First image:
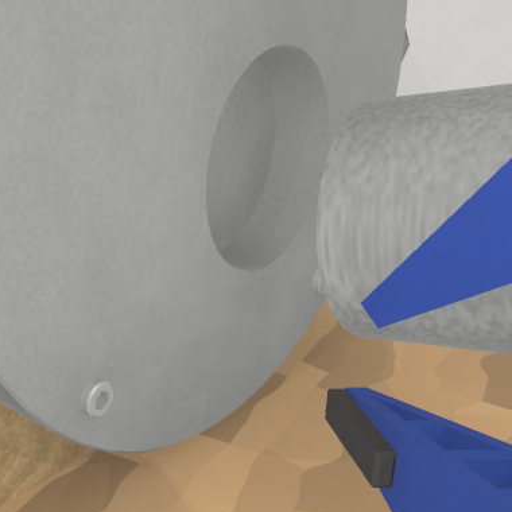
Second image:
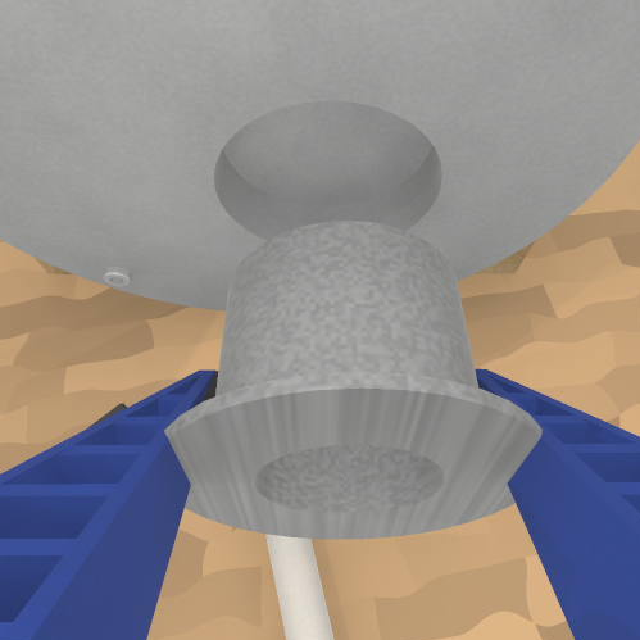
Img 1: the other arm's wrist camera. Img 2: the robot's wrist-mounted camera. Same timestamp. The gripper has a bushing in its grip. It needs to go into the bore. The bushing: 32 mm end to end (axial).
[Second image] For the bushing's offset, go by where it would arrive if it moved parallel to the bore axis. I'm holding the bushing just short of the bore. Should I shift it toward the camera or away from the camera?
I should shift it toward the camera.

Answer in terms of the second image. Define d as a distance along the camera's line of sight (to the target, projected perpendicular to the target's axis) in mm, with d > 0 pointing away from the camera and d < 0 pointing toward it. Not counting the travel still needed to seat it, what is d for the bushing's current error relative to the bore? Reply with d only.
7.5

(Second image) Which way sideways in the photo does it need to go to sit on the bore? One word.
left

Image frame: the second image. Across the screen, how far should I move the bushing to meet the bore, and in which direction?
2.2 mm to the left

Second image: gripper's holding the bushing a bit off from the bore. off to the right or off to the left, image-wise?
to the right

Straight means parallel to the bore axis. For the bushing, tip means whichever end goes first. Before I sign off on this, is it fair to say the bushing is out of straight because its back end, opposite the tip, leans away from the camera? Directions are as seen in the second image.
No

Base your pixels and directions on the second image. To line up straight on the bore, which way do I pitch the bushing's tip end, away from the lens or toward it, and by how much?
Toward the lens, 11°

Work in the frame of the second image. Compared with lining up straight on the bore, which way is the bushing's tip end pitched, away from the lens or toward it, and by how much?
Away from the lens, 11°
